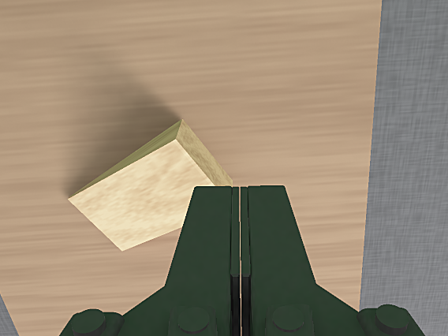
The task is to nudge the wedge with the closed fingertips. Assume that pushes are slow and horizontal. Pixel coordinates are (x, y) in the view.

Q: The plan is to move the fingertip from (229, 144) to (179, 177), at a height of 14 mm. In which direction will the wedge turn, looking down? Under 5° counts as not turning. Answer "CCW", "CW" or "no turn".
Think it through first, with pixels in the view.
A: In the view, it goes mostly left.
The center of mass is at (163, 186).
The push's line passes through the center of mass.
Pushing left, through the center of mass, slides it with almost no turn.
Answer: no turn
